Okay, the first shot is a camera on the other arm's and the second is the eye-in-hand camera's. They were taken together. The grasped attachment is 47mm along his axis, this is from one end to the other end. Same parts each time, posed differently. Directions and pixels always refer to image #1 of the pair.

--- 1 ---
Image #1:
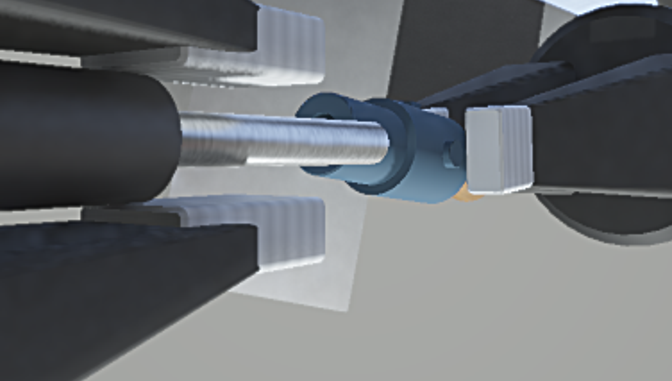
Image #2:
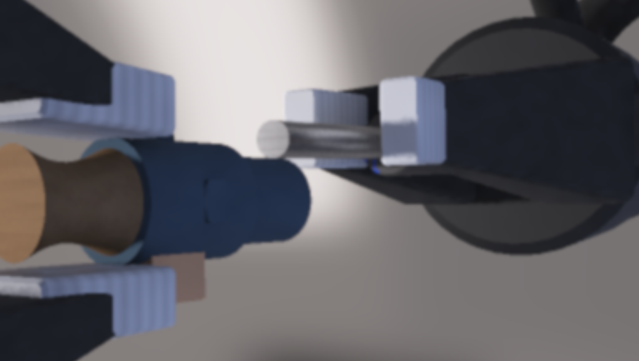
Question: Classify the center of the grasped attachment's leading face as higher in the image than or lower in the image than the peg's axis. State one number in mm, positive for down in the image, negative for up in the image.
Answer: -1
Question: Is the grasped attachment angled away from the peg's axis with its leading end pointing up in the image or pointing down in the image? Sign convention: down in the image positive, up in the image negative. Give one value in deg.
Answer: -7
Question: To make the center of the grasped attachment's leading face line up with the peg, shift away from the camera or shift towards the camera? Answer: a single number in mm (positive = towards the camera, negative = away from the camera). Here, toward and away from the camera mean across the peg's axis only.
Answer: 10
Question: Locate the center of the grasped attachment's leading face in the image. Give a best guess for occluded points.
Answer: [320, 133]
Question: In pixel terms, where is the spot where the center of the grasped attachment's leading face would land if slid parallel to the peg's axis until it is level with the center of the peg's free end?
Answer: [317, 133]
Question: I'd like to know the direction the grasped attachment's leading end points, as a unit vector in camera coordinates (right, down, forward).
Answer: [-0.59, -0.13, -0.80]

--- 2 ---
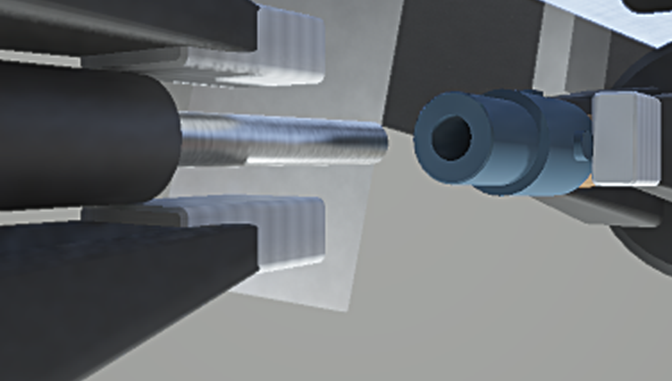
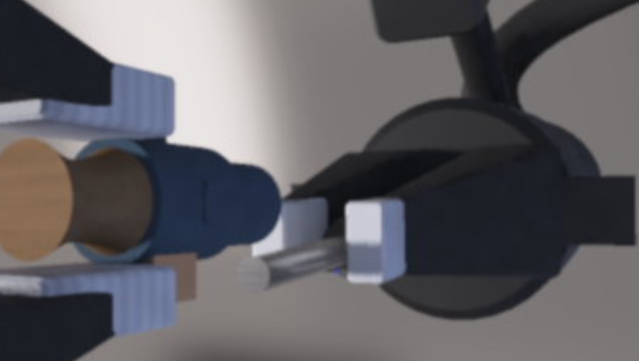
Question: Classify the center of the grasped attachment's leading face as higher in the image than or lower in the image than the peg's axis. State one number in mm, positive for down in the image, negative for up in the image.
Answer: -1
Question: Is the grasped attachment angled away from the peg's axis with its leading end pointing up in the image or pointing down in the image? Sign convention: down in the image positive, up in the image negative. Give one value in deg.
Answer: -2
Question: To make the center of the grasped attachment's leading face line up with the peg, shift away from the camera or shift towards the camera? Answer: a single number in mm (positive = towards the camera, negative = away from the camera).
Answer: -12
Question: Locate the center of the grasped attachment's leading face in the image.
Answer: [451, 137]
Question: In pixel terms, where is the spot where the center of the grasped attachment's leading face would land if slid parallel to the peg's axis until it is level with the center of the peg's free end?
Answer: [442, 137]
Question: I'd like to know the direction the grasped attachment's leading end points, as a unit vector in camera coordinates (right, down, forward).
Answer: [-0.62, -0.04, -0.79]

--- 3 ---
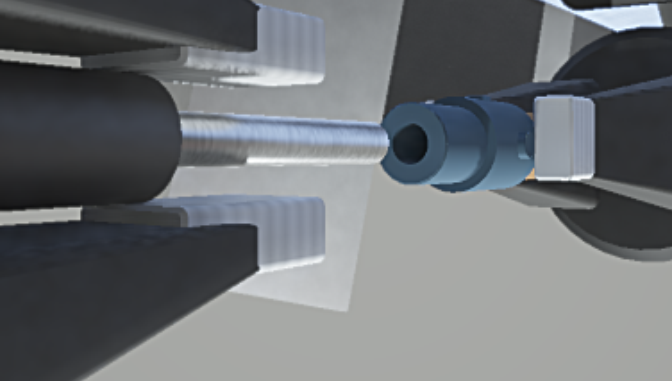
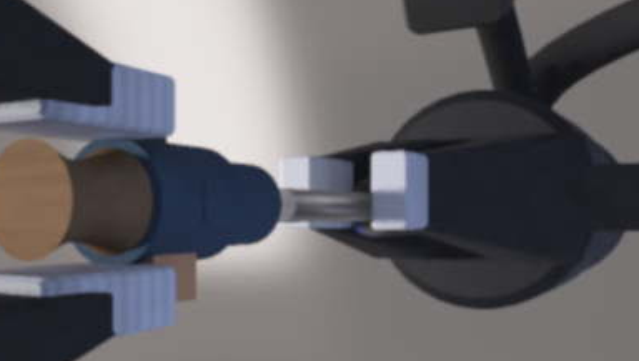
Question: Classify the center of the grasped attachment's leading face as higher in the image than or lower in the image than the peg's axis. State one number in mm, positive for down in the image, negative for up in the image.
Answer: 0
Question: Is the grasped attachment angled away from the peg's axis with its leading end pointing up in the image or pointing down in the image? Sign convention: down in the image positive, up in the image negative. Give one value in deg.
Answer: 0
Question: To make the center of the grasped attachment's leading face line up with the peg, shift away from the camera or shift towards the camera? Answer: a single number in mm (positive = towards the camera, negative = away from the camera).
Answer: 0
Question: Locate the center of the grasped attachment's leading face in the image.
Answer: [409, 143]
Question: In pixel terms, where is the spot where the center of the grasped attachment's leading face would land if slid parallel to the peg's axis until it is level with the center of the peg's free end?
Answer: [370, 143]
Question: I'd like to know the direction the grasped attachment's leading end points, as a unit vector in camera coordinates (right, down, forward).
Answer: [-0.56, 0.00, -0.83]

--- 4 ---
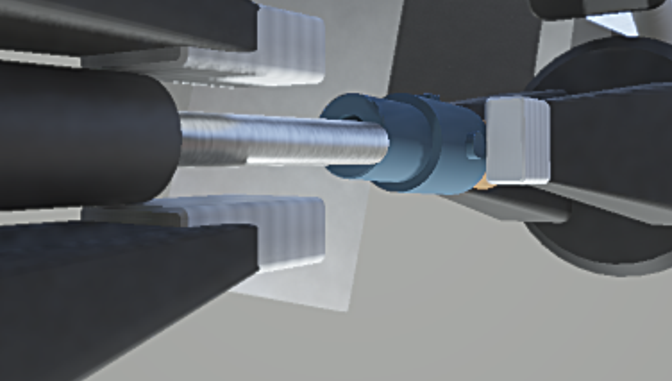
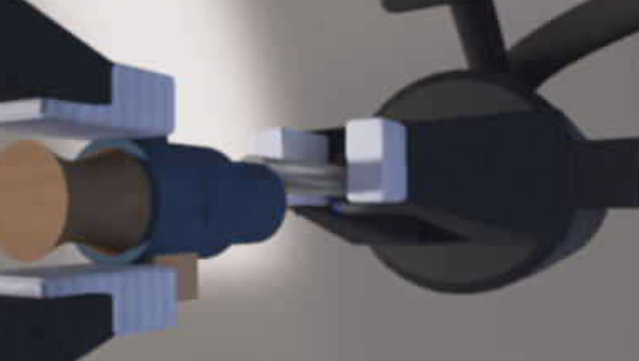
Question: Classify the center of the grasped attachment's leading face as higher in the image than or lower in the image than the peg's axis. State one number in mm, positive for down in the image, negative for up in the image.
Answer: -1
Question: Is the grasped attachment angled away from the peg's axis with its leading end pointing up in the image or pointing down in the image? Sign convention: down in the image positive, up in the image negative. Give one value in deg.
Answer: -3
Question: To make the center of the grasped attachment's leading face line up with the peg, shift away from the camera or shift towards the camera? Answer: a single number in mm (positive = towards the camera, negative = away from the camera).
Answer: 5
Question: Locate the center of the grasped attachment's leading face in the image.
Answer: [348, 135]
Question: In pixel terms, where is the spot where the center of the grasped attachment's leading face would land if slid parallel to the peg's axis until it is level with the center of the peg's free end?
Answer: [342, 135]
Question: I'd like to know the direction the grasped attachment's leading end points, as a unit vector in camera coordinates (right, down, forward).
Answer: [-0.56, -0.06, -0.83]

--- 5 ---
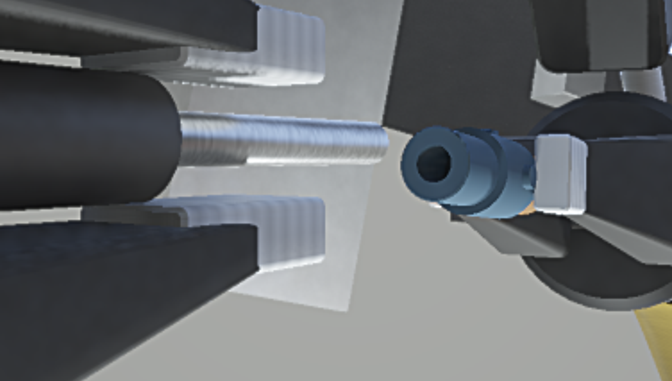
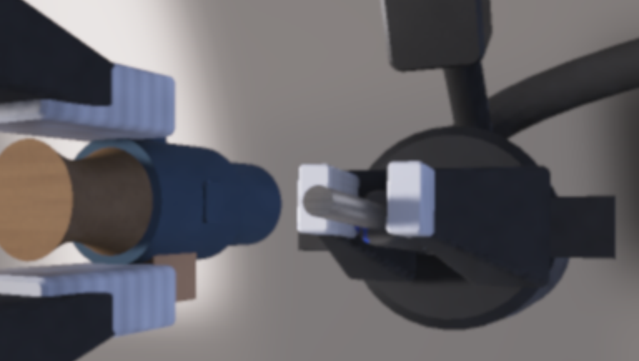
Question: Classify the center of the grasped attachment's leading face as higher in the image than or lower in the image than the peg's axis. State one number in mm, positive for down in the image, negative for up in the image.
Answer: 3
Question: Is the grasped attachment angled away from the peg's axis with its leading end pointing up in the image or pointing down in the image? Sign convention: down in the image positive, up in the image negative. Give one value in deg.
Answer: -6
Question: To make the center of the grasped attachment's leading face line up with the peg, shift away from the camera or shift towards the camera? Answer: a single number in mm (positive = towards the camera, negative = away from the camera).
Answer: 3
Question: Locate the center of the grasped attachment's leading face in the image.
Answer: [433, 163]
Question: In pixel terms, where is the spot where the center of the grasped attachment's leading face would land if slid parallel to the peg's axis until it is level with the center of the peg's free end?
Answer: [354, 165]
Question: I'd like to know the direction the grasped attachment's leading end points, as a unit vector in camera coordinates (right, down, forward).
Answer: [-0.50, -0.11, -0.86]

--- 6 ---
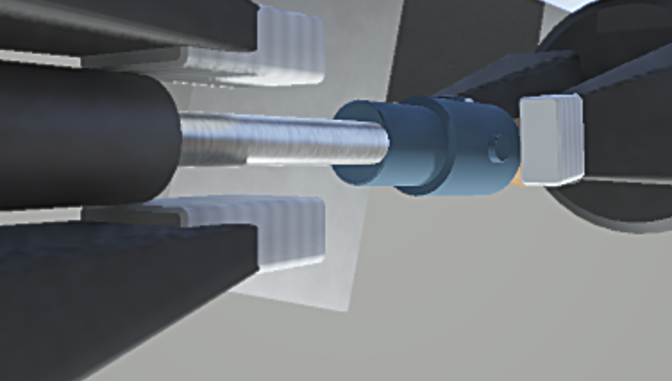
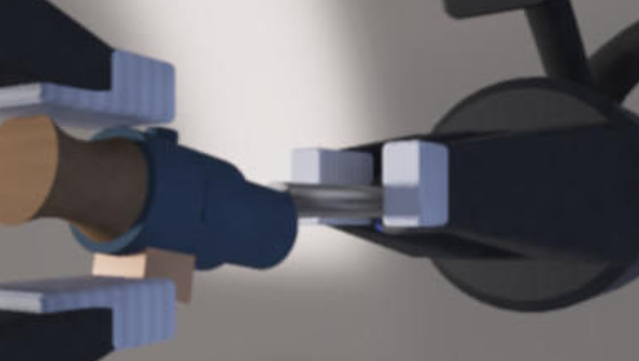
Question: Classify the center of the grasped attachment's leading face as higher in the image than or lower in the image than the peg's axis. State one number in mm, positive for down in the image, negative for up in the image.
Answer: 0
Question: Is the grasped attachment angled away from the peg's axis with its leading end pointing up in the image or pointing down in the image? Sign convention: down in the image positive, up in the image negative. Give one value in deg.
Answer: -1
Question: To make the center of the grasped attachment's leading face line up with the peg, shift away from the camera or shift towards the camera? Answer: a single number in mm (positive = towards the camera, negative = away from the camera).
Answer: 5
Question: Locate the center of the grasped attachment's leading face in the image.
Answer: [355, 142]
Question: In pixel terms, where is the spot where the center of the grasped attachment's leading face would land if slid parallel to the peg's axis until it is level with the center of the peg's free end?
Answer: [344, 142]
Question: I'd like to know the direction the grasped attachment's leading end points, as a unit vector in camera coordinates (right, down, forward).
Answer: [-0.69, -0.03, -0.72]
